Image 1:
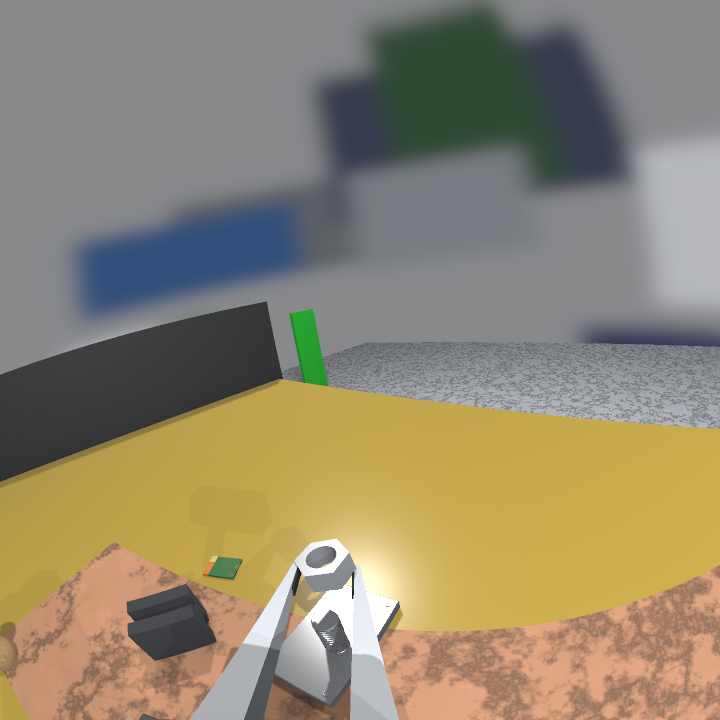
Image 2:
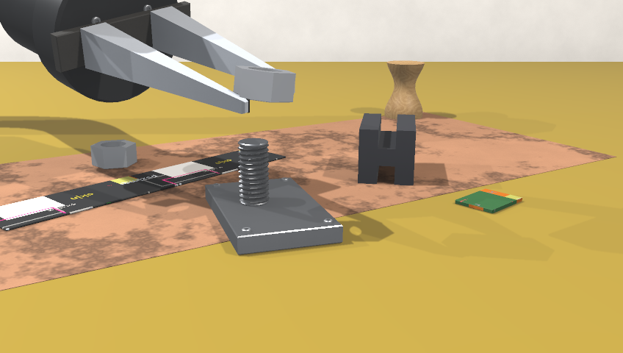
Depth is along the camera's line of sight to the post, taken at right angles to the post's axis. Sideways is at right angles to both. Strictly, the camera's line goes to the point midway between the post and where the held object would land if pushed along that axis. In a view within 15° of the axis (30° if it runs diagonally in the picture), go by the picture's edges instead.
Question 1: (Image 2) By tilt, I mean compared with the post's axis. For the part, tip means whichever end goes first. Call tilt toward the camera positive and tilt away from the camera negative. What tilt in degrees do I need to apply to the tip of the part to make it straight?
-2.7°

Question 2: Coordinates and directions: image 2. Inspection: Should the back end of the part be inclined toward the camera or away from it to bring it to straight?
The back end should be inclined 2.7° toward the camera.

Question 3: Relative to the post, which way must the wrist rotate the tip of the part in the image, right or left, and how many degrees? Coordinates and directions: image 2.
Right, 6.4 degrees

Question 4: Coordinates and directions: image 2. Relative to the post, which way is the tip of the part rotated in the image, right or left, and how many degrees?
Left, 6.4 degrees

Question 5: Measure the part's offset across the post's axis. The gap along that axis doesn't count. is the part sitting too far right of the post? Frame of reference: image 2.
yes

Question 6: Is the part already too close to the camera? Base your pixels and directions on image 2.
Yes
